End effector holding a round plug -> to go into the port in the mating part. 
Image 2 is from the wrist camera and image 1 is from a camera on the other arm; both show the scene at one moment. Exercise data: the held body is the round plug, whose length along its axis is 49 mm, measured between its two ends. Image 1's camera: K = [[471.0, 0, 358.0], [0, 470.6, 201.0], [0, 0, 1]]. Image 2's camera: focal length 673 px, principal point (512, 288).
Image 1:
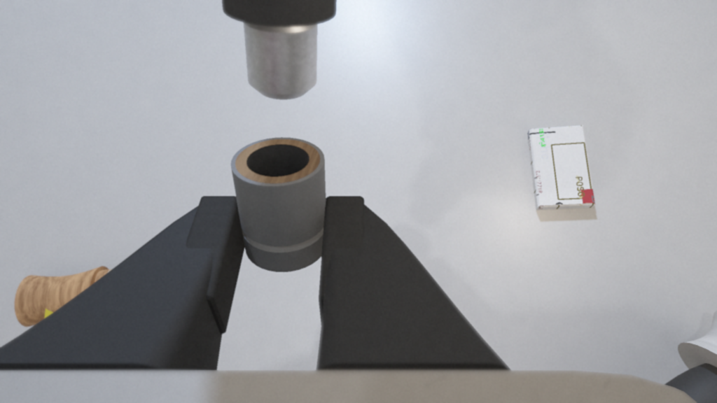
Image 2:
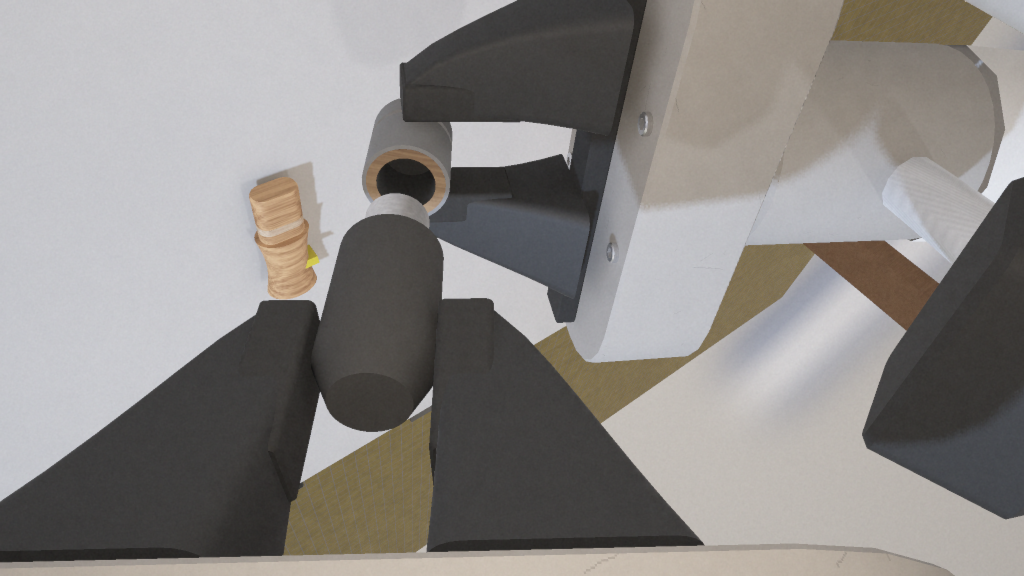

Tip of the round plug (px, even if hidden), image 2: (398, 216)
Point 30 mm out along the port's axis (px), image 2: (393, 274)
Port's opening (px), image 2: (406, 184)

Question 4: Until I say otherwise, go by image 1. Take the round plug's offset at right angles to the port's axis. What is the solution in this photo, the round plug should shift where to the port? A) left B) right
A

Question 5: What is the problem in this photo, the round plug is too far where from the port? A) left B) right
B
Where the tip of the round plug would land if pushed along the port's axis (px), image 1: (288, 159)
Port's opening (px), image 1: (278, 159)
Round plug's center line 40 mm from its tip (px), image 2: (376, 360)
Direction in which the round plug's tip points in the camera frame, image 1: [-0.07, 0.80, 0.60]
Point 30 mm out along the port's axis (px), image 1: (262, 2)
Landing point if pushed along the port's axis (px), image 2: (404, 175)
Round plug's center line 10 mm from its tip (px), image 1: (281, 34)
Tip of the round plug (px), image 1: (283, 89)
